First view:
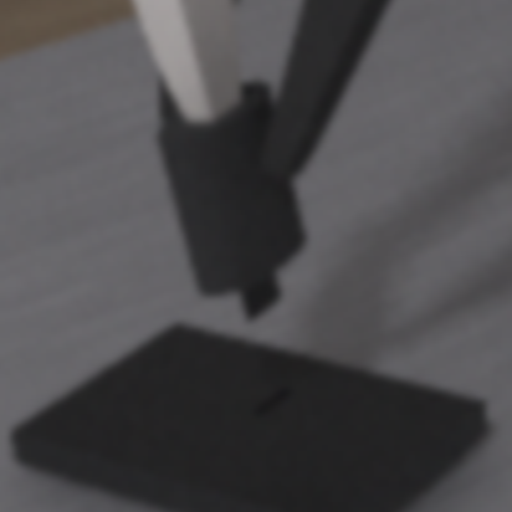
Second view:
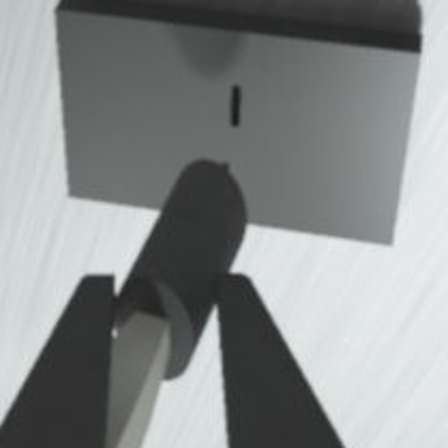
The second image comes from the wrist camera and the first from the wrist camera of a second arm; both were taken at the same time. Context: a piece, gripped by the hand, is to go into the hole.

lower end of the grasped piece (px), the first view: [265, 309]
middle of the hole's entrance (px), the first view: [273, 400]
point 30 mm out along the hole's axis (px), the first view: [251, 177]
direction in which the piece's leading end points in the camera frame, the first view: [0.22, 0.86, 0.47]
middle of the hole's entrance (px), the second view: [235, 106]
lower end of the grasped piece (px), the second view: [225, 180]
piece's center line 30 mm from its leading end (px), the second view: [139, 360]
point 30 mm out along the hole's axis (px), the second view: [188, 258]
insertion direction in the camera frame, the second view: [0.23, -0.58, 0.78]
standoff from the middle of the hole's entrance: 13.6 mm
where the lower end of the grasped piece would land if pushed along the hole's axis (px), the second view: [244, 116]
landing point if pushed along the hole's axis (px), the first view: [274, 408]
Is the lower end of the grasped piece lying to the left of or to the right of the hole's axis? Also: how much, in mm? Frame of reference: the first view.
0.0 mm
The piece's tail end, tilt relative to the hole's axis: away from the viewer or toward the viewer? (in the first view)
away
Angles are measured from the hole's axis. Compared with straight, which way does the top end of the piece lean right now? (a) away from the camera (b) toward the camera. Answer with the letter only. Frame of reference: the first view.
a
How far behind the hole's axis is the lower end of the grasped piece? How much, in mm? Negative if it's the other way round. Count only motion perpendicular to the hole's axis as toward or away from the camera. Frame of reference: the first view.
-2.0
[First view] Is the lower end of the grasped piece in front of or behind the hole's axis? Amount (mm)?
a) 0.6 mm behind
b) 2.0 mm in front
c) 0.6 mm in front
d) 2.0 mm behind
b
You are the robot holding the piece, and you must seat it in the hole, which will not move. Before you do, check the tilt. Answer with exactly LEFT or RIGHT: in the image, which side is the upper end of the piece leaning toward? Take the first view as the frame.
LEFT
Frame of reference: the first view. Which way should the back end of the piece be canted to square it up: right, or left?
It should be canted right.
